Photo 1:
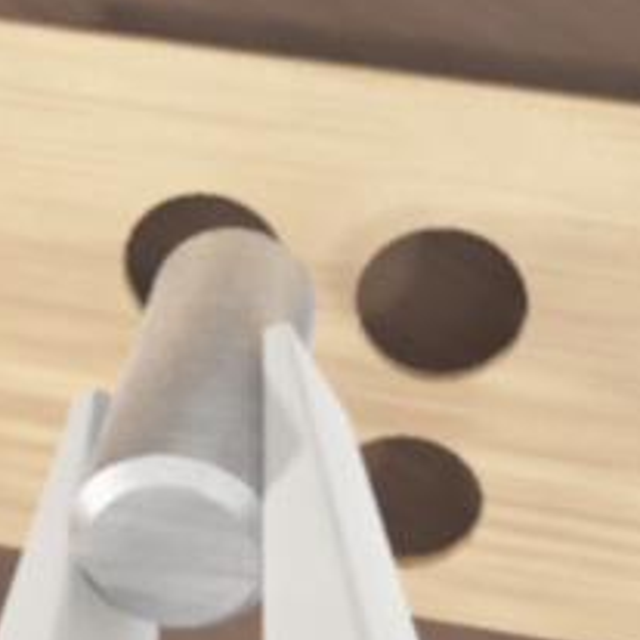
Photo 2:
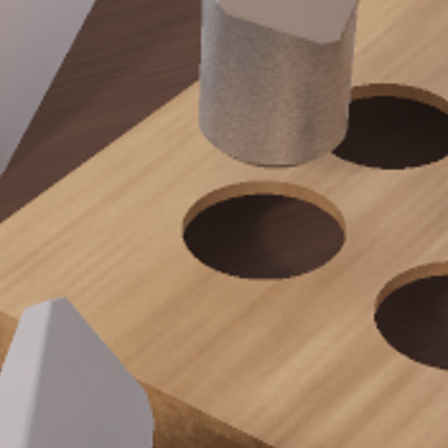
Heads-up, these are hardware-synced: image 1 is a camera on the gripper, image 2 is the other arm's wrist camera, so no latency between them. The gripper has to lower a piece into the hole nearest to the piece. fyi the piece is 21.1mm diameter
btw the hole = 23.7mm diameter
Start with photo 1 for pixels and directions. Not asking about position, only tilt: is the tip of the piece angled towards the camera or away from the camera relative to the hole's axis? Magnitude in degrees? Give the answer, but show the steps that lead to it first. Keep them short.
If it were straight, the piece would be seen about 27° from end-on
It's seen about 28° from end-on
Its rear end leans 28 - 27 = 1° away from the camera, so its tip points towards the camera
=> towards, 1°
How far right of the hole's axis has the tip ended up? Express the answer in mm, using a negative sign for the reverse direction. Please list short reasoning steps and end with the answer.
Tip at (237, 295), hole at (204, 271)
Gap along the axis ≈ 12.1 mm
Pushed straight in, it lands at (249, 258)
Its miss has a component of 37.6 px right
Scale that way ≈ 7.2 px/mm
Offset = 37.6 / 7.2 = 5.2 mm
=> 5.2
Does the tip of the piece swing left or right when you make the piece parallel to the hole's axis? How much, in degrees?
right, 2°
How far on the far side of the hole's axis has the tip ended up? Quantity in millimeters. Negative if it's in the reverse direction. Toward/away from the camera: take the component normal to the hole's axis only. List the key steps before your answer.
Photo 1: tip at (237, 295), hole at (204, 271)
Photo 2: tip at (272, 133), hole at (264, 228)
Let g be the gap along the axis, d the offset away from photo 1's camera, and s the offset to the right in photo 1
s ≈ 5.2 mm
In photo 1 it looks 1.4 mm out along the axis: 0.44 g + 0.9 d - 0.03 s = 1.4
In photo 2 it looks 13.6 mm out along the axis: 0.8 g - 0.45 d + 0.41 s = 13.6
Solving: g = 12.0 mm, d = -4.1 mm
=> -4.1
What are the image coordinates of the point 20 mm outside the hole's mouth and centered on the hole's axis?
(179, 336)
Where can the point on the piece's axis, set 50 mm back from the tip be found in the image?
(178, 527)
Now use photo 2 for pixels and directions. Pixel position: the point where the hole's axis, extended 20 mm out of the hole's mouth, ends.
(265, 113)
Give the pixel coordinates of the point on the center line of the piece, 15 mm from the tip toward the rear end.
(277, 44)
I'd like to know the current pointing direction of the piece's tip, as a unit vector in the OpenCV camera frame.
[-0.05, 0.80, 0.60]
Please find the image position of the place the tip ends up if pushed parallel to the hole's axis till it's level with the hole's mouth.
(271, 201)
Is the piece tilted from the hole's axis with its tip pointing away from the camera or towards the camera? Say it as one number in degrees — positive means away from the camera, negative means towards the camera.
0
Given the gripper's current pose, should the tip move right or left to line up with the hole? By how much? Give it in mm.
left, 1.0 mm
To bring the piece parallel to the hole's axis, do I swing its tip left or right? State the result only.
right
